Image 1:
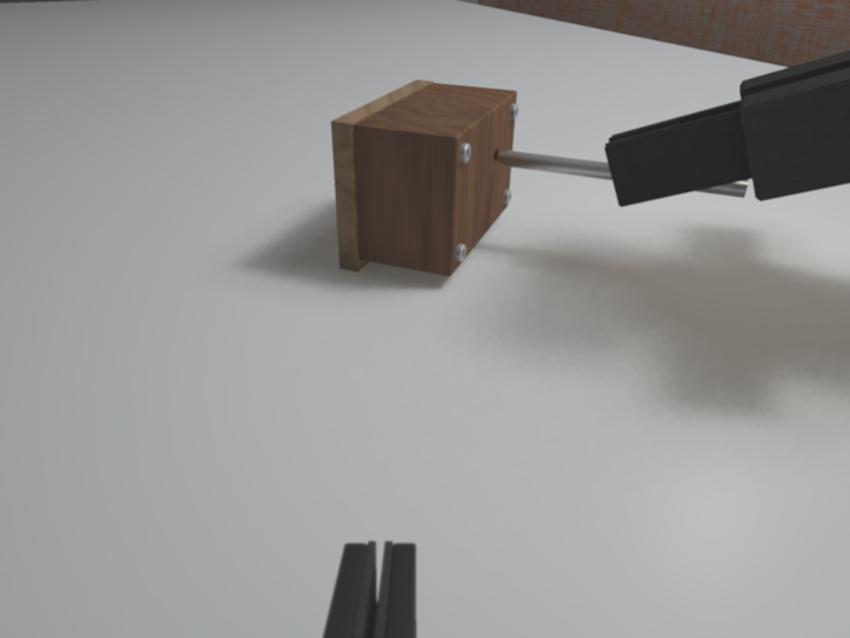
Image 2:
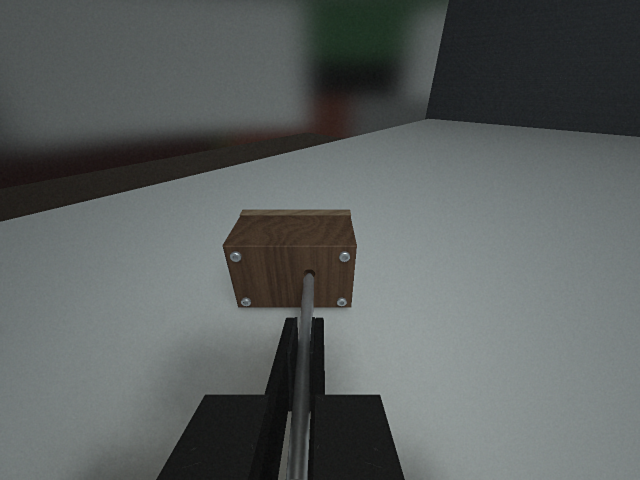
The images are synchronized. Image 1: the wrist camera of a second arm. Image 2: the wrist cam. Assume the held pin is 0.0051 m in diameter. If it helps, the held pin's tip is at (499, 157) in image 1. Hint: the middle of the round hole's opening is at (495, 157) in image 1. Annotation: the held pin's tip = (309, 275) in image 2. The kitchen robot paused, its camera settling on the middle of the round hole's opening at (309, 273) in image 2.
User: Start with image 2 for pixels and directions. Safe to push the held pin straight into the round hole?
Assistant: Yes. It's lined up and straight, so guide it straight in.
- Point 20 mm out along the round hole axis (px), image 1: (558, 165)
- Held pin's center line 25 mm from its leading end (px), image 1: (578, 167)
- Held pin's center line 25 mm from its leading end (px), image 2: (306, 317)
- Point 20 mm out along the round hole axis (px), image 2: (307, 305)
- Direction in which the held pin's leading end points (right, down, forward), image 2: [0.00, -0.53, 0.85]
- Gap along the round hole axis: 1.2 mm
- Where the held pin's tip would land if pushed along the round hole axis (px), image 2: (309, 273)
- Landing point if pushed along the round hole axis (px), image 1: (495, 157)
